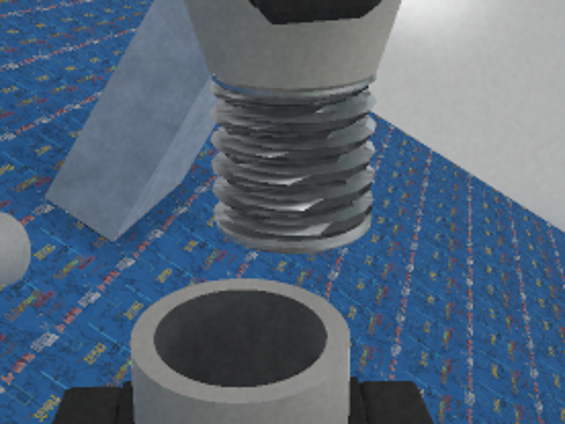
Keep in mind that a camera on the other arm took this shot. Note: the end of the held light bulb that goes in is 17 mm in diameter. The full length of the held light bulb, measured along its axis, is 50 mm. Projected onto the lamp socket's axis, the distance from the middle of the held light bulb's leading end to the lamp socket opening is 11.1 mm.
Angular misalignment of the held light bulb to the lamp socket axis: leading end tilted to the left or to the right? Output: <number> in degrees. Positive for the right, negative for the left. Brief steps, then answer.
Leading end at (293, 222)
20 mm back along its center line: (292, 36)
If it were straight, that would be at (294, 39)
The difference has a component of 1.3 px to the left
At about 10.14 px/mm, that's 1.3 / 10.14 = 0.1 mm
Its back end leans asin(0.1 / 20) = 0° that way
=> 0

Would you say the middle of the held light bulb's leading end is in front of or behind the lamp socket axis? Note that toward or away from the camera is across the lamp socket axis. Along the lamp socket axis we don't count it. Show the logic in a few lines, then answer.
Leading end at (293, 222), lamp socket at (240, 334)
Gap along the axis ≈ 11.1 mm
Pushed straight in, it lands at (292, 314)
Its miss has a component of 20.3 px away from the viewer
Scale that way ≈ 5.19 px/mm
Offset = 20.3 / 5.19 = 3.9 mm
=> behind

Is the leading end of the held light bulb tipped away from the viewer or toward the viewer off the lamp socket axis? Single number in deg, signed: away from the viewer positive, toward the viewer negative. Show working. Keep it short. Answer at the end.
If it were straight, the held light bulb would be seen about 63° from end-on
It's seen about 67° from end-on
Its back end leans 67 - 63 = 4° away from the viewer, so its leading end points toward the viewer
=> -4

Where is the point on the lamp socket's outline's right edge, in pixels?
(327, 334)

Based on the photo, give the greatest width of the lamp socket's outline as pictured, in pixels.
173 px

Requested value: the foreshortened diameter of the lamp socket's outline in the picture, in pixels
98 px

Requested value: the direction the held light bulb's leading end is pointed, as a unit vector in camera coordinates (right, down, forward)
[0.01, 0.96, 0.28]

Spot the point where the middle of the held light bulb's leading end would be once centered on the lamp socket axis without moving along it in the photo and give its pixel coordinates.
(239, 240)
